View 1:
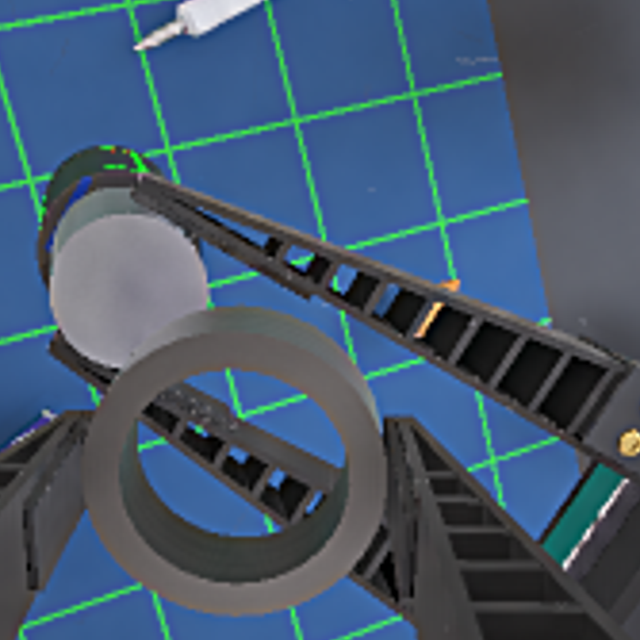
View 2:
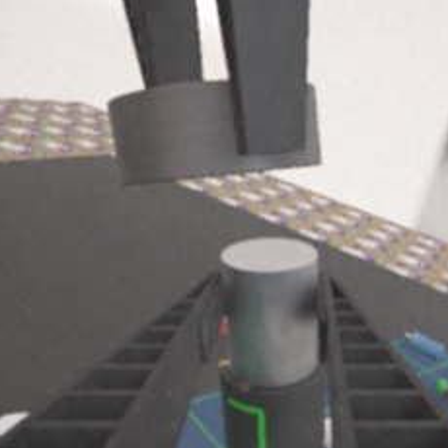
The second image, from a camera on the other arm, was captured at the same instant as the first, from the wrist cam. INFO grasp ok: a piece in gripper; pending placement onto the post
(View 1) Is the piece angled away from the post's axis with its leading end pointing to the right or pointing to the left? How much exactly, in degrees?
Right, 12°
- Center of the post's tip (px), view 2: (269, 253)
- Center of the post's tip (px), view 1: (130, 293)
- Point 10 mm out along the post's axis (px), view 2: (268, 217)
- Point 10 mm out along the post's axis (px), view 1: (133, 307)
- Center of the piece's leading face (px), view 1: (241, 442)
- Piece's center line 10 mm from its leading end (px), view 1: (237, 466)
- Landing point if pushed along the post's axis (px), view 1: (219, 390)
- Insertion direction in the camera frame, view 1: [-0.21, -0.36, 0.91]
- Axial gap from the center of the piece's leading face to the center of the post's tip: 25.5 mm

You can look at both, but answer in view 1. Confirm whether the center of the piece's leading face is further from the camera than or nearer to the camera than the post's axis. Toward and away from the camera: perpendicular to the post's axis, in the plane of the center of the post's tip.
Further

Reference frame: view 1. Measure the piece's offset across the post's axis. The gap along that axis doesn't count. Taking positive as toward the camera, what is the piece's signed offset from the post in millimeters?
-21.0 mm

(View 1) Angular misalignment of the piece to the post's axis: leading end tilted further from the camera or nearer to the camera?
Further

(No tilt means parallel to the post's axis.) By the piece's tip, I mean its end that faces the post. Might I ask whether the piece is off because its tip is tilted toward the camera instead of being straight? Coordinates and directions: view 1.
No
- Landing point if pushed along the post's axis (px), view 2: (231, 285)
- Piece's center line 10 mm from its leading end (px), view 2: (217, 126)
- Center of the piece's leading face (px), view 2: (224, 175)

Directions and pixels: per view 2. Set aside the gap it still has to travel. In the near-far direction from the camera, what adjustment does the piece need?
Move it farther from the camera.

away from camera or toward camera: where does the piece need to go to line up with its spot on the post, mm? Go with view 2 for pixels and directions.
away from camera, 20.4 mm
